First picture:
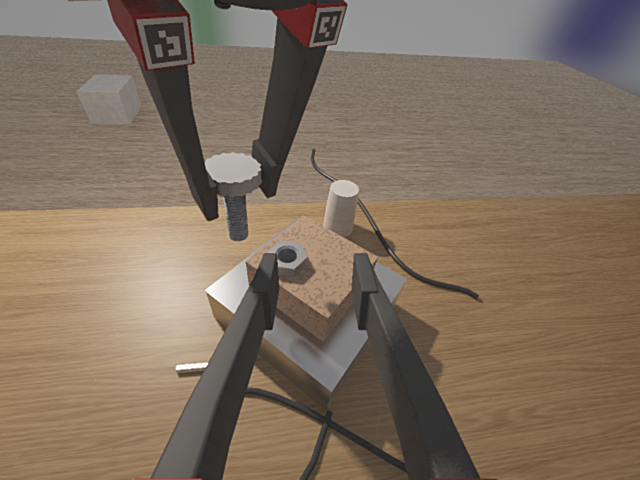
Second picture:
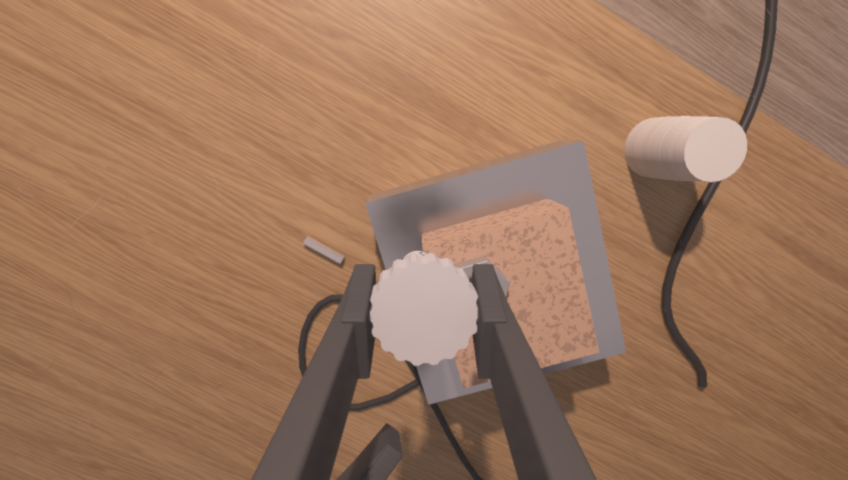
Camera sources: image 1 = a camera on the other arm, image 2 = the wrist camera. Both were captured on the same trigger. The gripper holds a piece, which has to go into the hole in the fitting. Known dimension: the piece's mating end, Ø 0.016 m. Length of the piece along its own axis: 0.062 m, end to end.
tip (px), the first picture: (238, 235)
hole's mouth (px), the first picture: (287, 254)
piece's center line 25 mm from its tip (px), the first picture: (236, 210)
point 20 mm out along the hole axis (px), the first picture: (287, 237)
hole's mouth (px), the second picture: (478, 291)
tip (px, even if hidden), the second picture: (417, 266)
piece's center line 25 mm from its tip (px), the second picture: (420, 282)
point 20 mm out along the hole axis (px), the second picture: (484, 305)
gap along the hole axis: 23 mm
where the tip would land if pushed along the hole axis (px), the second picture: (417, 254)
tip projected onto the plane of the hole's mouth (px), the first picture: (241, 254)
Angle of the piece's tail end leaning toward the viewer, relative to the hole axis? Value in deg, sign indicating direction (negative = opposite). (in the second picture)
0
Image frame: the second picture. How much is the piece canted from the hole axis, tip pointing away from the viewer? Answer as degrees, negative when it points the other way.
0
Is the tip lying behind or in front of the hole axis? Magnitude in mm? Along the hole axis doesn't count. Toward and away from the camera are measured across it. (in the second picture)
28 mm in front
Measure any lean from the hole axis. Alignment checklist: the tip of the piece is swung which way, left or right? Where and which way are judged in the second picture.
left
